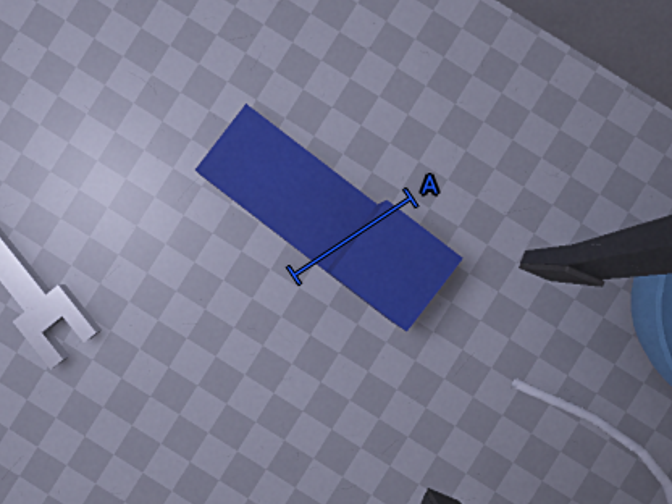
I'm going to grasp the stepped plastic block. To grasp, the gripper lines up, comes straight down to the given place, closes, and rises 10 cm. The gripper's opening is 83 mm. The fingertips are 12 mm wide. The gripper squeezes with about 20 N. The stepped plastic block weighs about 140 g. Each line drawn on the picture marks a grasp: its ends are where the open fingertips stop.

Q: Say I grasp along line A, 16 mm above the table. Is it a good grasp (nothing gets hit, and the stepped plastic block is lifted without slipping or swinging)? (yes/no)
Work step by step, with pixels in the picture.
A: Open fingertips: (294, 275) and (410, 198)
Way in: clear.
The fingers overlap it by 21 mm from their tips.
They meet a corner or a slope.
That's too steep for friction to hold.
Answer: no
